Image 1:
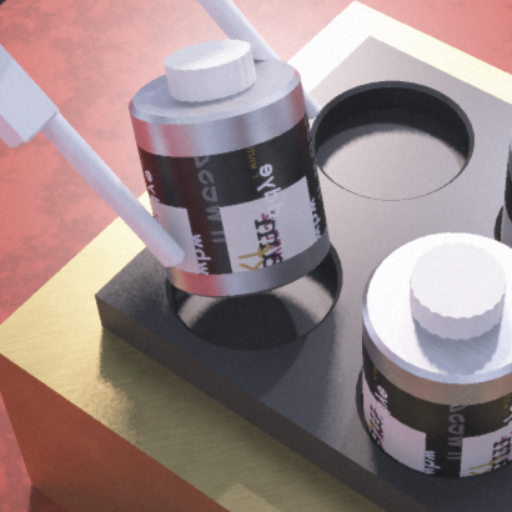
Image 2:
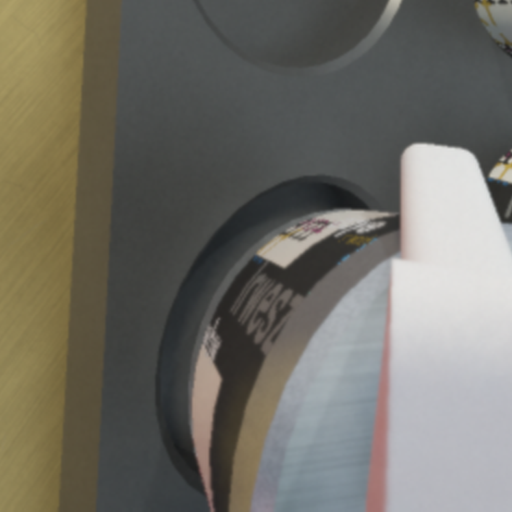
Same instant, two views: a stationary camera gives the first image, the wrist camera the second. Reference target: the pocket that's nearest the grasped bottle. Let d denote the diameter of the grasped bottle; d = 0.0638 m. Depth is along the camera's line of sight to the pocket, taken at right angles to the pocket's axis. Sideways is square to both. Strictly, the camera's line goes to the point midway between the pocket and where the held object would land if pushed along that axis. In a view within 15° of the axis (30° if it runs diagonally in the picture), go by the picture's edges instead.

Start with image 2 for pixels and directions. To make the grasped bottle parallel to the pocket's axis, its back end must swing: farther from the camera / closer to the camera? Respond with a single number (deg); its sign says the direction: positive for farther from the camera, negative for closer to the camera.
26

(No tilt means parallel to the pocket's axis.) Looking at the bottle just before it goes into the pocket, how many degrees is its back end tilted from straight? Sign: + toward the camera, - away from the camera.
+26°

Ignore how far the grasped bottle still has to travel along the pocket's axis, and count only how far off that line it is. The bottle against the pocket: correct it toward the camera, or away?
toward the camera
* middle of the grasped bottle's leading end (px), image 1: (248, 260)
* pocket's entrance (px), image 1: (254, 278)
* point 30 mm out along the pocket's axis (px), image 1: (248, 228)
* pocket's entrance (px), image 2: (298, 331)
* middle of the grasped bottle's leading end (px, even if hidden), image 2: (340, 369)
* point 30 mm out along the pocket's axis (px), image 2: (389, 392)
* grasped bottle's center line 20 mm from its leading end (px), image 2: (372, 396)
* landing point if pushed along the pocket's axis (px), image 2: (300, 342)
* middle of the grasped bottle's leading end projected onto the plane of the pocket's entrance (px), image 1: (251, 283)
